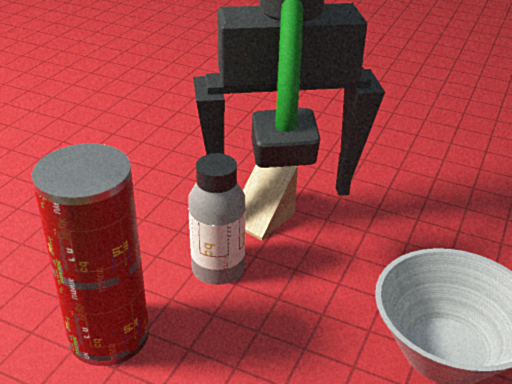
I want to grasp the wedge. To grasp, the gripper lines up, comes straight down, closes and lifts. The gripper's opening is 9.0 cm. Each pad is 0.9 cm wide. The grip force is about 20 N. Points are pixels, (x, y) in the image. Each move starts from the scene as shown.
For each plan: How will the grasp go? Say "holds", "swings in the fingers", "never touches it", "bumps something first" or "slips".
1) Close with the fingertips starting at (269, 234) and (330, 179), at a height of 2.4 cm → never touches it
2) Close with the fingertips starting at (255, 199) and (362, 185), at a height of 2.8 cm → slips
